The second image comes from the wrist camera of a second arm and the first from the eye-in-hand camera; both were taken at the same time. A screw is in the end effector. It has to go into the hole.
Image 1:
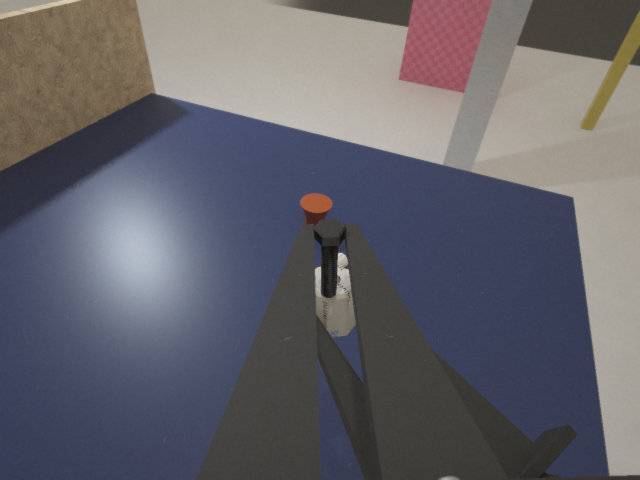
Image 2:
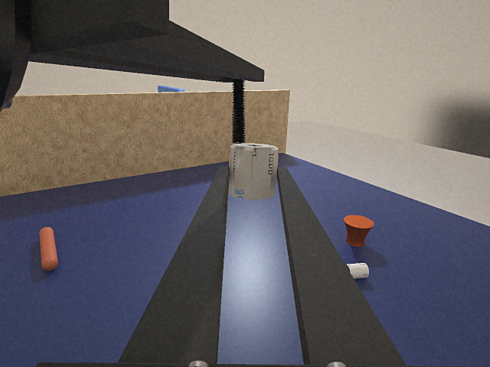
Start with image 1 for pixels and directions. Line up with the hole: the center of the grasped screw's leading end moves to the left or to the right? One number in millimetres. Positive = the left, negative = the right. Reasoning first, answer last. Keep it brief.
Tip at (328, 292), hole at (332, 279)
Gap along the axis ≈ 2.0 mm
Pushed straight in, it lands at (328, 295)
Its miss has a component of 3.4 px to the left
Scale that way ≈ 1.97 px/mm
Offset = 3.4 / 1.97 = 1.7 mm
So: -1.7
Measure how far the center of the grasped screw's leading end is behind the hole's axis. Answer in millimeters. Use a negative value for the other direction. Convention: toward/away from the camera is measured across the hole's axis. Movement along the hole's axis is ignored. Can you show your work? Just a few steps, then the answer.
Image 1: tip at (328, 292), hole at (332, 279)
Image 2: tip at (238, 142), hole at (254, 145)
Let g be the gap along the axis, d the offset away from image 1's camera, and s the offset to the right in image 1
s ≈ -1.7 mm
In image 1 it looks -6.6 mm out along the axis: 0.76 g + 0.65 d = -6.6
In image 2 it looks 1.1 mm out along the axis: 1.0 g + 0.08 d - 0.05 s = 1.1
Solving: g = 2.0 mm, d = -12.5 mm
So: -12.5
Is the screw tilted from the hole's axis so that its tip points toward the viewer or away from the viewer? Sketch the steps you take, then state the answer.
Tip at (328, 292)
30 mm back along its center line: (329, 245)
If it were straight, that would be at (329, 242)
The difference has a component of 2.9 px toward the viewer
At about 1.29 px/mm, that's 2.9 / 1.29 = 2.2 mm
Its tail end leans asin(2.2 / 30) = 4° that way, so its tip points away from the viewer
So: away
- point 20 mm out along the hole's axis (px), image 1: (332, 247)
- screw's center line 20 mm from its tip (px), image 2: (238, 105)
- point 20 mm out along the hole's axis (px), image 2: (256, 110)
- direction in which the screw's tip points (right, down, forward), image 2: [0.00, 0.96, 0.28]
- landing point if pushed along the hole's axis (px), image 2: (238, 146)
